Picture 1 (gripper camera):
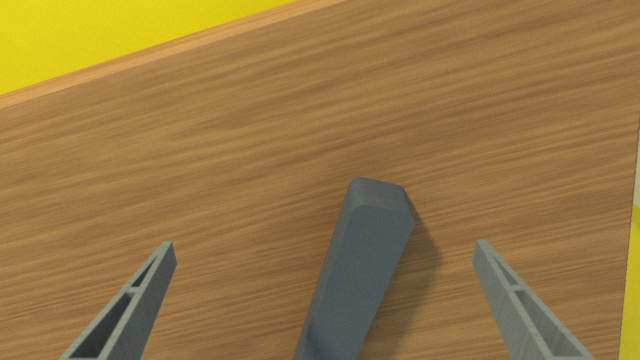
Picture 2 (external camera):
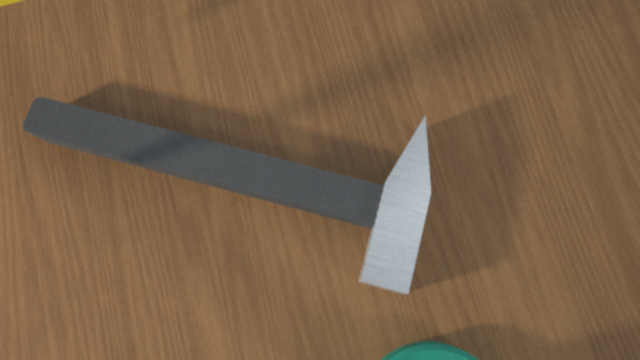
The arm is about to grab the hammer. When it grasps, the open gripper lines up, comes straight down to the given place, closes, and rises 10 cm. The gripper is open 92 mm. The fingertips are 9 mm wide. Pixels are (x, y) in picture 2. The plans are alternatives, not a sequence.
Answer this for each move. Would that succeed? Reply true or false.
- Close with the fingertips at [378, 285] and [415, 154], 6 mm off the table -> false
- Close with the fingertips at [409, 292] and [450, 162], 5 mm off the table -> false
